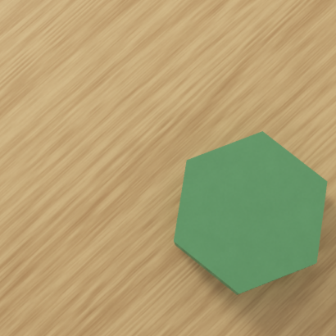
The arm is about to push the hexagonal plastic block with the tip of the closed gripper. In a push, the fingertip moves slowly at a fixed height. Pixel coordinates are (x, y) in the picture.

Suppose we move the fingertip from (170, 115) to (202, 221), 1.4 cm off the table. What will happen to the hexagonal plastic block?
It slides, and turns counterclockwise by about 25° (seen from above).
